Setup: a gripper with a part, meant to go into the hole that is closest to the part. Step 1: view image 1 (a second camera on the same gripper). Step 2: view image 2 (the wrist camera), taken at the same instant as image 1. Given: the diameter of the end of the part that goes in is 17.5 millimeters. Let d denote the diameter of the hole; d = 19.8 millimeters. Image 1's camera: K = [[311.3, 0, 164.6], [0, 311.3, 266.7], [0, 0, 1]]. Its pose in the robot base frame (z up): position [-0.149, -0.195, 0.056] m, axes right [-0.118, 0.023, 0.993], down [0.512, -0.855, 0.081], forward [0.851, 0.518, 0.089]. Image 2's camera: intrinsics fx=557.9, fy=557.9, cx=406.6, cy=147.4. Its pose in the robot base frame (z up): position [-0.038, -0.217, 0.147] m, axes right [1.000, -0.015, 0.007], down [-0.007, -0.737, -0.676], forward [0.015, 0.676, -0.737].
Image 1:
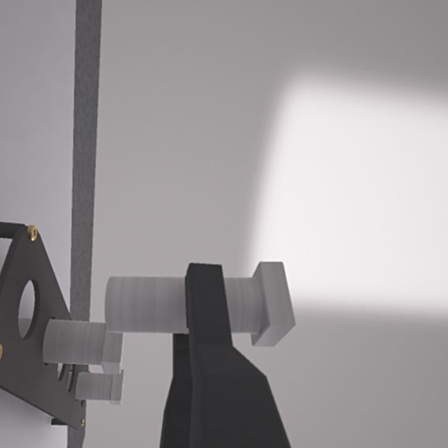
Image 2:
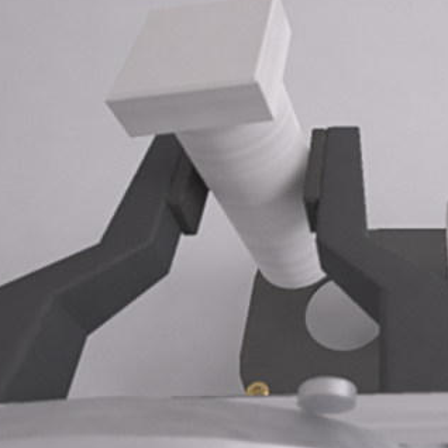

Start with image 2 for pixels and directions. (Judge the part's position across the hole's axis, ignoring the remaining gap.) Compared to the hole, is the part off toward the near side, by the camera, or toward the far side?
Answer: Toward the far side, 2.3 mm.
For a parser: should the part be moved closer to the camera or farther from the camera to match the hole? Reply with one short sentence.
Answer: It should be moved closer to the camera.
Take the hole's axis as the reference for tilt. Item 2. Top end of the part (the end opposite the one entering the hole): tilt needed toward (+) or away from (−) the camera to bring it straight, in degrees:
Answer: 2°
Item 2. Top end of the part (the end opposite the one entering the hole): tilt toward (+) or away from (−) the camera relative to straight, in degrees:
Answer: -2°
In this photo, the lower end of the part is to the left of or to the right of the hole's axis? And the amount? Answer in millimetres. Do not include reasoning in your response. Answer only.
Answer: Left, 7.2 mm
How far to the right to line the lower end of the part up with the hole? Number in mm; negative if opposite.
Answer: +7.2
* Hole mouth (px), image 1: (30,309)
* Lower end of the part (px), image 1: (110,304)
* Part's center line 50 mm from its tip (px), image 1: (271,305)
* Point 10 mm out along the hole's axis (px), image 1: (61,311)
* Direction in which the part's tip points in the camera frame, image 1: [-1.00, -0.01, 0.02]
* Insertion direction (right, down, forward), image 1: [-0.99, -0.08, -0.09]
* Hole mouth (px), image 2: (346,309)
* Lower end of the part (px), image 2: (300,249)
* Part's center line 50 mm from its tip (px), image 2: (204,55)
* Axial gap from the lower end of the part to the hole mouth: 26.1 mm
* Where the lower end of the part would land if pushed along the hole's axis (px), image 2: (314,308)
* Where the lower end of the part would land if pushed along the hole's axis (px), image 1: (24,298)
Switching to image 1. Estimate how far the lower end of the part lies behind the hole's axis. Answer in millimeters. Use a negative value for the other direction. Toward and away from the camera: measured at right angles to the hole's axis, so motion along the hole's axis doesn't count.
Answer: -6.8
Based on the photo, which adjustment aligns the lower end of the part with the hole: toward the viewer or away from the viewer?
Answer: Away
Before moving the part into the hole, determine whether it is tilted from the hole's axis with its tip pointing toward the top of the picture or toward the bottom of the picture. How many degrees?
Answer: Down, 3 degrees
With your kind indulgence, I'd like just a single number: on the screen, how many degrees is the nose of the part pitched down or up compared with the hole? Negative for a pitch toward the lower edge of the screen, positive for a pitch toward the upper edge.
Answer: -3°
